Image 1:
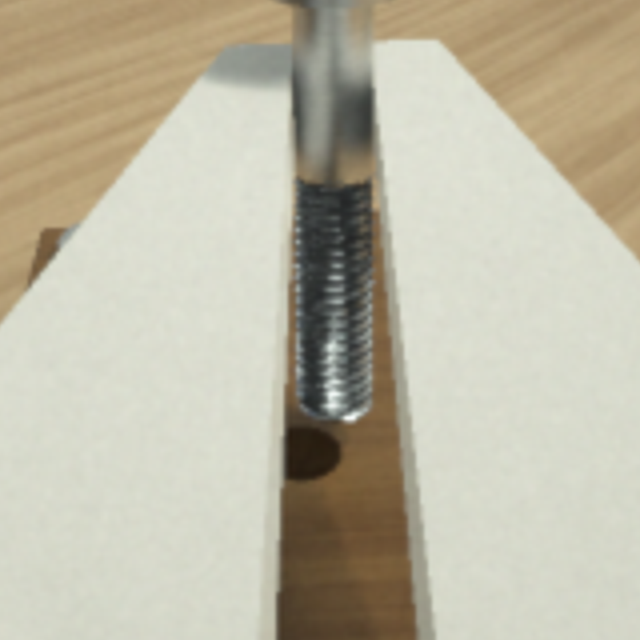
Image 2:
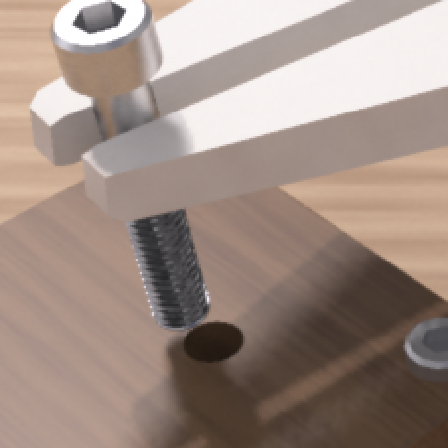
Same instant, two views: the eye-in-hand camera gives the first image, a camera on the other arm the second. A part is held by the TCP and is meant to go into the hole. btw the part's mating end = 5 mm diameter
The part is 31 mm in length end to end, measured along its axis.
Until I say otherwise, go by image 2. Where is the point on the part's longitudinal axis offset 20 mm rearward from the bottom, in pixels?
(132, 133)
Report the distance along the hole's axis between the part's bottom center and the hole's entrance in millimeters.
2.8 mm
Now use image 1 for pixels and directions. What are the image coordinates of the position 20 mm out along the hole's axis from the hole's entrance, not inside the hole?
(292, 171)
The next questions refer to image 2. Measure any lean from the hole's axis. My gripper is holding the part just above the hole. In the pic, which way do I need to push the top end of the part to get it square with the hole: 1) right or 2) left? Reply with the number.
1
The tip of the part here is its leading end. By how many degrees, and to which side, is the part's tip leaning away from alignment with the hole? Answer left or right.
5 degrees, right
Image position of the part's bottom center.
(182, 311)
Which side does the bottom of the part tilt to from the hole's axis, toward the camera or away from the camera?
away
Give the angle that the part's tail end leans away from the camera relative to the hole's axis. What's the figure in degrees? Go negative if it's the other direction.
-2
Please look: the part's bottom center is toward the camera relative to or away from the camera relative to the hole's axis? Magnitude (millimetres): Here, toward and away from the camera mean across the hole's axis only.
away, 1.3 mm
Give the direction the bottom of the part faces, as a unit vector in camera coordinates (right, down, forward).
[0.10, 0.76, 0.65]
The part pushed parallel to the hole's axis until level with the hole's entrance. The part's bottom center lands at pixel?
(186, 335)
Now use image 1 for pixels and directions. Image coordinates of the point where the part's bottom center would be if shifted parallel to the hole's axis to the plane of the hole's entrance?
(335, 438)
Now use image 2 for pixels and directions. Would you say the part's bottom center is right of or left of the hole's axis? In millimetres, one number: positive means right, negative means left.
-2.2
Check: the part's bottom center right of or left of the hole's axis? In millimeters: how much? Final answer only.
left, 2.2 mm
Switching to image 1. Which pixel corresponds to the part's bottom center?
(334, 403)
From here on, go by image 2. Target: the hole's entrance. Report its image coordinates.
(213, 341)
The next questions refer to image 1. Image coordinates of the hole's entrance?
(301, 452)
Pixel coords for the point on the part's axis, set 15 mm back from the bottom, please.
(333, 183)
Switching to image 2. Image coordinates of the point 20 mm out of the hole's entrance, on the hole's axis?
(189, 157)
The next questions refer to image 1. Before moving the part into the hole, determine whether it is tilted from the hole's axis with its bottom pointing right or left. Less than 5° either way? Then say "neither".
neither
